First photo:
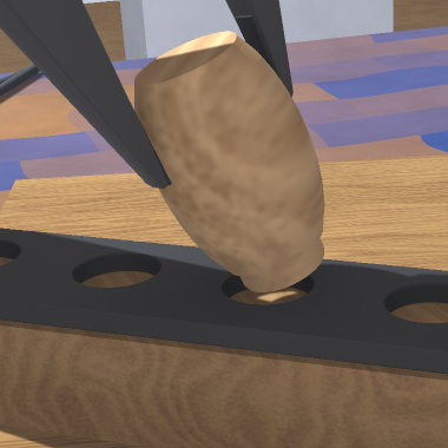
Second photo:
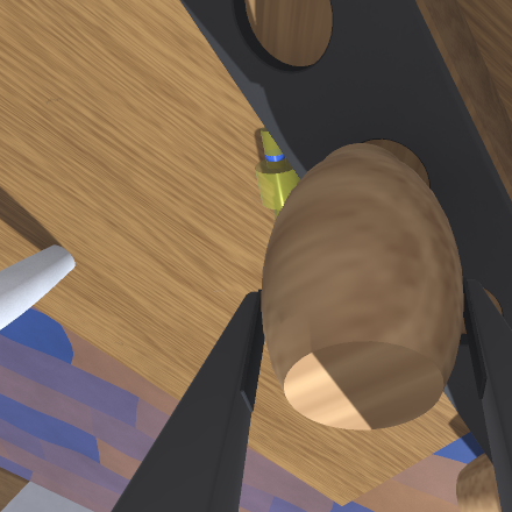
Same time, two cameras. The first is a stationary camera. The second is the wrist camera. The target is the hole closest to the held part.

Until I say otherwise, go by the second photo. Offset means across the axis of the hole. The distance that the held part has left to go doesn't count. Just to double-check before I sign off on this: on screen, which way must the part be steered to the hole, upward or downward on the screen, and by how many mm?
Downward, 1.9 mm
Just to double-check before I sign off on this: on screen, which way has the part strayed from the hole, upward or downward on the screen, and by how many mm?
Upward, 1.9 mm
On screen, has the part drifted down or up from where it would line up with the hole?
Up
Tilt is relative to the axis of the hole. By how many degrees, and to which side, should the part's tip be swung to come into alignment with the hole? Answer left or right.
18 degrees, right
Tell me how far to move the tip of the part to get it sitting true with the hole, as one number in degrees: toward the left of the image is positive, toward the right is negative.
-18°
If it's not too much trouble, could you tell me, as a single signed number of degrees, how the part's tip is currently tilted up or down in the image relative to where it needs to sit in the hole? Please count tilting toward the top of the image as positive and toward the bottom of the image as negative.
+9°
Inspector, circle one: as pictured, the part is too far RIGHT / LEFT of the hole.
Left
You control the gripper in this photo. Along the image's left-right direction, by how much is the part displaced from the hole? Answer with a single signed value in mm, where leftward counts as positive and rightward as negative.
+5.1 mm
